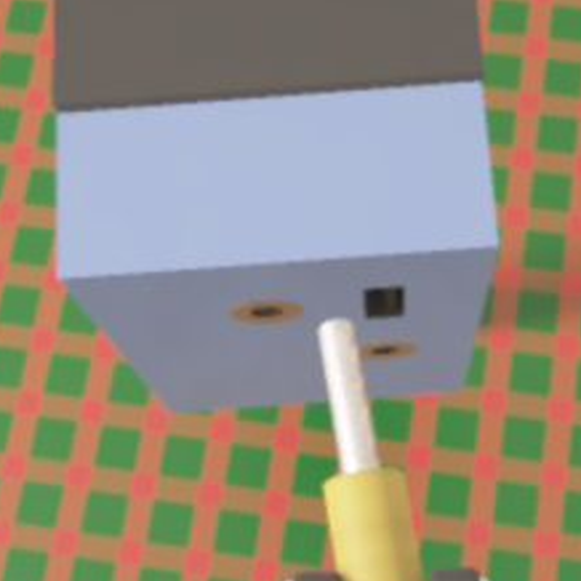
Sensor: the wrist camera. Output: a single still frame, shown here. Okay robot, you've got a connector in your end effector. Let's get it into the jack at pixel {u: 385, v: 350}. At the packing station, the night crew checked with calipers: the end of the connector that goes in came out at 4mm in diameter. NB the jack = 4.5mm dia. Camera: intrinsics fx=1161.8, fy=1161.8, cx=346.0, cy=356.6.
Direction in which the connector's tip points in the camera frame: [-0.17, -0.92, 0.36]
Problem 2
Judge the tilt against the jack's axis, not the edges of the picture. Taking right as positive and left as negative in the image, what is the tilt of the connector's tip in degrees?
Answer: -6.0°
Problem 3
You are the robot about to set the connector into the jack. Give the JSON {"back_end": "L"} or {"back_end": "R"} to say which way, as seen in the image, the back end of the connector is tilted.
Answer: {"back_end": "R"}
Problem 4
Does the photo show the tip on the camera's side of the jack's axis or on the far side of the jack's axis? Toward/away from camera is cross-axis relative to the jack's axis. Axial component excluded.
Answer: Camera's side
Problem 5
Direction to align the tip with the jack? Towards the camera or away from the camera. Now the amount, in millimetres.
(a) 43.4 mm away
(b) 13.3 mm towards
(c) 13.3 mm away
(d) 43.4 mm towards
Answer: a
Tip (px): (335, 323)
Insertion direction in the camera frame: [-0.07, -0.96, 0.27]
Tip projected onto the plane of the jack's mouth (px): (330, 250)
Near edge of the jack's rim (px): (385, 346)
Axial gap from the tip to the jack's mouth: 8.6 mm
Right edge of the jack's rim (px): (400, 349)
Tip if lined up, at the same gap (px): (389, 407)
